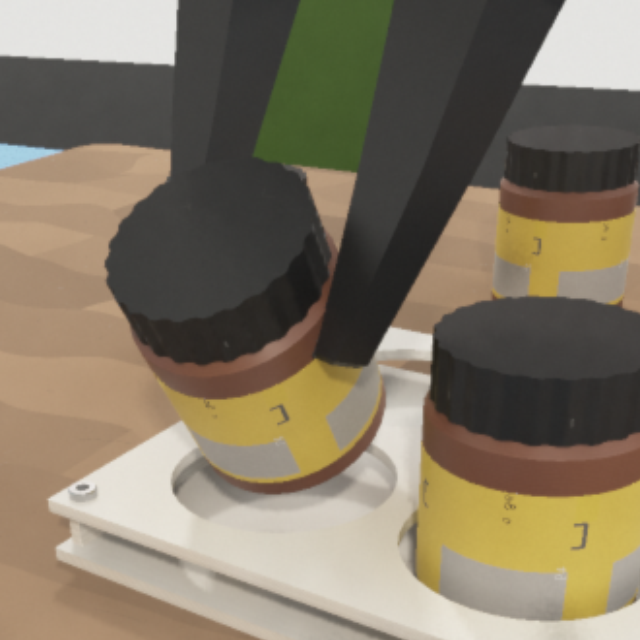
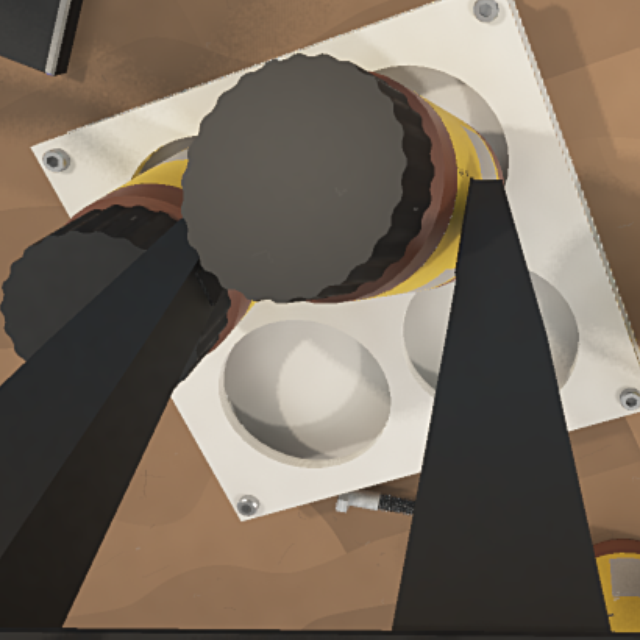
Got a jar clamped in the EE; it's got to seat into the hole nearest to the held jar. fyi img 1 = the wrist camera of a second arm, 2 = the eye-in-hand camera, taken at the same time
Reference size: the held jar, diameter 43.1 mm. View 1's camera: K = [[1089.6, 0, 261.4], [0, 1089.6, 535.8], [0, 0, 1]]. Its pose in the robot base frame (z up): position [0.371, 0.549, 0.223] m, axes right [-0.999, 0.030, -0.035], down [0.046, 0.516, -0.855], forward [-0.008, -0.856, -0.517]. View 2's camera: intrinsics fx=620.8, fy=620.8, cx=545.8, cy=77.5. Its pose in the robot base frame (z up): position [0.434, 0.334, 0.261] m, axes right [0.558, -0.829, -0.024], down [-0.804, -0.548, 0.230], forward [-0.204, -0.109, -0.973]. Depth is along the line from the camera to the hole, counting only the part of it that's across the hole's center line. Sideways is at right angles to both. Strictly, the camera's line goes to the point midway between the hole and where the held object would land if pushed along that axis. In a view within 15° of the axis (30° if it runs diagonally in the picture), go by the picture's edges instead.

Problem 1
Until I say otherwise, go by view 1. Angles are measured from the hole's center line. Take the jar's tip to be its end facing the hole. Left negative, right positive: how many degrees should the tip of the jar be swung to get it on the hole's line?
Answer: -15.8°
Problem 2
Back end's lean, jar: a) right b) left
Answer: b
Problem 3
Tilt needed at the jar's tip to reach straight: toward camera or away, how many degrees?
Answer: Toward, 26.5°
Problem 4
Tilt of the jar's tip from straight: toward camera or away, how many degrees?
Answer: Away, 26.5°
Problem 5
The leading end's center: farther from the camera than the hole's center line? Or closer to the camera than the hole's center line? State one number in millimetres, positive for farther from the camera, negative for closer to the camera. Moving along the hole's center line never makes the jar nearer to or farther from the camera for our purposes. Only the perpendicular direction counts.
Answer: 8
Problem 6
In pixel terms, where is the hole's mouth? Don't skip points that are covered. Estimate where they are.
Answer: (283, 474)
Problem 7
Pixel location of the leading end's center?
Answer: (293, 418)
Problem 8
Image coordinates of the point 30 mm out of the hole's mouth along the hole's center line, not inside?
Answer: (280, 347)
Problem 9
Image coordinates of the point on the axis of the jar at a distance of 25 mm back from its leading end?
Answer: (259, 346)
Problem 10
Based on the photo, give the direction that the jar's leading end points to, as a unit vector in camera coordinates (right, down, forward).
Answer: [0.31, 0.51, 0.80]
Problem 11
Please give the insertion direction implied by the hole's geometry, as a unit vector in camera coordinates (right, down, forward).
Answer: [0.04, 0.86, 0.52]
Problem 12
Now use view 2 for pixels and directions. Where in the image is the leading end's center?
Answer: (423, 199)
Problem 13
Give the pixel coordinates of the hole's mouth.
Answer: (412, 159)
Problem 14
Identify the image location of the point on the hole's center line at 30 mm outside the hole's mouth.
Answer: (380, 208)
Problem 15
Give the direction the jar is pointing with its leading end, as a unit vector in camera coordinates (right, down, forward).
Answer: [0.21, 0.26, 0.94]
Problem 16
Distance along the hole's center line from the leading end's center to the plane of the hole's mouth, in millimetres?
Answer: 10 mm
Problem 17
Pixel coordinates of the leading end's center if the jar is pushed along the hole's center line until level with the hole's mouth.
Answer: (432, 183)
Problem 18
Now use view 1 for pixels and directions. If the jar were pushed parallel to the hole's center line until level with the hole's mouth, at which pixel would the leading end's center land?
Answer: (294, 458)
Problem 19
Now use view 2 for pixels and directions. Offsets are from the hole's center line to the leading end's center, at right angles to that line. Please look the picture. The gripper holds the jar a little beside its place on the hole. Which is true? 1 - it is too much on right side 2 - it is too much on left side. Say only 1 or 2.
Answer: 1
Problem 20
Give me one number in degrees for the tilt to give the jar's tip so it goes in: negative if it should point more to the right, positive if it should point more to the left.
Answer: +23.6°
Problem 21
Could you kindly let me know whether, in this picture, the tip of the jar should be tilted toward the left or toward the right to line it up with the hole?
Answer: The tip should be tilted toward the left.
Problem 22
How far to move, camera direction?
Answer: 3 mm toward the camera.
